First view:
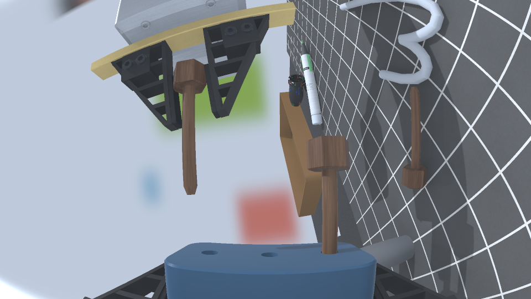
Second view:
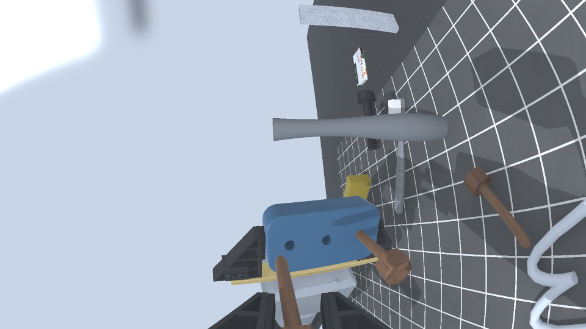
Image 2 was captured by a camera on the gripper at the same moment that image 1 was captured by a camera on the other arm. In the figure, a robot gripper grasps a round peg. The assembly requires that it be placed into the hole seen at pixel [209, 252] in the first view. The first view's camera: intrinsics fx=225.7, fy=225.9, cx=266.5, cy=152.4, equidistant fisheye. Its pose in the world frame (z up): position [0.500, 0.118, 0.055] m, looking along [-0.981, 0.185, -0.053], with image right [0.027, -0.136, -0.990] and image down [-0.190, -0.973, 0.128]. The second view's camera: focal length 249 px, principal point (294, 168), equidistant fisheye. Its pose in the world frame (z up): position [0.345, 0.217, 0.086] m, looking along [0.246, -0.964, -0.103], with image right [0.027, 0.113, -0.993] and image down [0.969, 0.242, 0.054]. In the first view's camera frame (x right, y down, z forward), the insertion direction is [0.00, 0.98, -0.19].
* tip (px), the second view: (280, 258)
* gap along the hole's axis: 21.2 mm
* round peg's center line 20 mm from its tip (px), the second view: (285, 285)
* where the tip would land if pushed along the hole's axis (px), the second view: (272, 236)
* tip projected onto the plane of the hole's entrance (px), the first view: (191, 246)
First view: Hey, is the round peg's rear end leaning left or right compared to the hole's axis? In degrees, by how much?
5° left
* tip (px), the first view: (191, 194)
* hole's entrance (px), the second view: (290, 245)
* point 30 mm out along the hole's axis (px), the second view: (305, 278)
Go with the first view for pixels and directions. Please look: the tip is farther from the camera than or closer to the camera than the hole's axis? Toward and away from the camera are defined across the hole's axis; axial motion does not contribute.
farther
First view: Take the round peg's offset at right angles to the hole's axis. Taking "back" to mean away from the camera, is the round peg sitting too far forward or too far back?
too far back
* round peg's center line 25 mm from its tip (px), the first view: (188, 134)
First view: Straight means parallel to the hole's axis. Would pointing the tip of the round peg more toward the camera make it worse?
Yes
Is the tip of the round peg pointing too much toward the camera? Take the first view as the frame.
Yes
